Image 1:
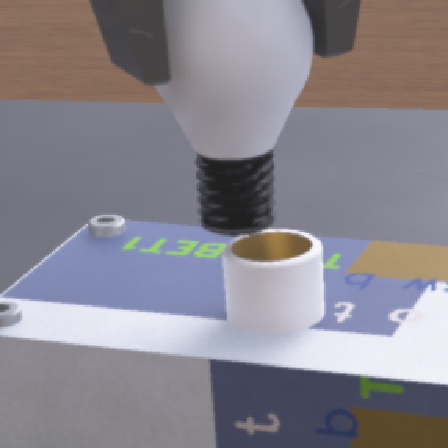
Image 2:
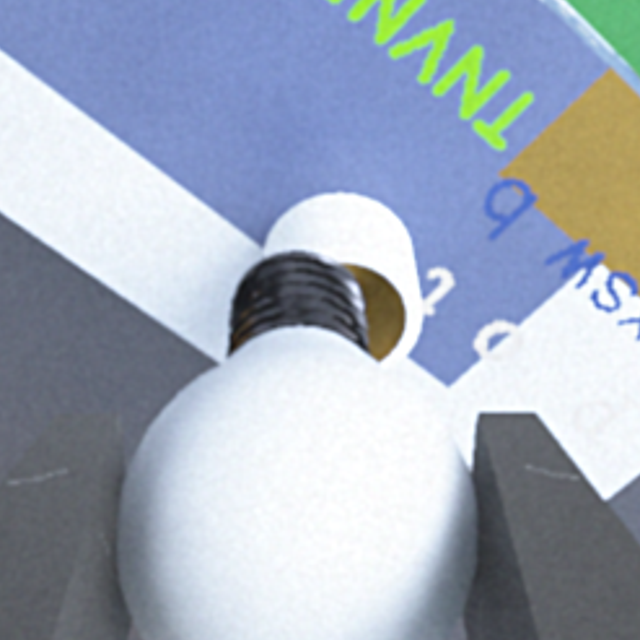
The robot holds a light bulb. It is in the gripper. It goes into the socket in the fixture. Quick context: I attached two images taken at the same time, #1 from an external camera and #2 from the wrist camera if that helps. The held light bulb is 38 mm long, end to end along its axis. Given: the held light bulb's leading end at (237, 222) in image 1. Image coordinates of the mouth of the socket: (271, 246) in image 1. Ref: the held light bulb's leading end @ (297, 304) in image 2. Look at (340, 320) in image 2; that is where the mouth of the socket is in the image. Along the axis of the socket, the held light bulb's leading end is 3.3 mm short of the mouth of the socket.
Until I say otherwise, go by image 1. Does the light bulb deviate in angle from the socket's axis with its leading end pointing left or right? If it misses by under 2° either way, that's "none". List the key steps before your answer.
Leading end at (237, 222)
30 mm back along its center line: (228, 21)
If it were straight, that would be at (223, 20)
The difference has a component of 4.7 px right
At about 7.04 px/mm, that's 4.7 / 7.04 = 0.7 mm
Its rear end leans asin(0.7 / 30) = 1° that way, so its leading end points left
Answer: none
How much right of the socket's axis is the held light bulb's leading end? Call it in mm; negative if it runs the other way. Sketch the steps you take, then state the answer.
Leading end at (237, 222), socket at (271, 246)
Gap along the axis ≈ 3.3 mm
Pushed straight in, it lands at (238, 242)
Its miss has a component of 33.0 px left
Scale that way ≈ 6.58 px/mm
Offset = 33.0 / 6.58 = 5.0 mm
Answer: -5.0
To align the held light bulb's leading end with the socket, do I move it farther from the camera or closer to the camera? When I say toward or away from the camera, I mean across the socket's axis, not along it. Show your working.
Image 1: leading end at (237, 222), socket at (271, 246)
Image 2: leading end at (297, 304), socket at (340, 320)
Let g be the gap along the axis, d the offset away from image 1's camera, and s the offset to the right in image 1
s ≈ -5.0 mm
In image 1 it looks 3.9 mm out along the axis: 0.93 g + 0.36 d = 3.9
In image 2 it looks -1.6 mm out along the axis: 0.55 g - 0.77 d + 0.32 s = -1.6
Solving: g = 3.3 mm, d = 2.3 mm
Answer: closer
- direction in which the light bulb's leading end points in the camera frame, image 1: [0.04, 0.83, 0.56]
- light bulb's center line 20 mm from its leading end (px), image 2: (299, 460)
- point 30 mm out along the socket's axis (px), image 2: (353, 562)
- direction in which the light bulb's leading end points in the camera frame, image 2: [-0.07, -0.48, 0.87]
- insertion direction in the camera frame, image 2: [-0.06, -0.46, 0.89]
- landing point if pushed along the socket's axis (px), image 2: (298, 284)
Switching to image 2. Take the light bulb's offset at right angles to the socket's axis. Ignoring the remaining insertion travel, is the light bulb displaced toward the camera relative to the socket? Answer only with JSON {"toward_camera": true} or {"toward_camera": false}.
{"toward_camera": true}
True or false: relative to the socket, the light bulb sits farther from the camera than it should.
False
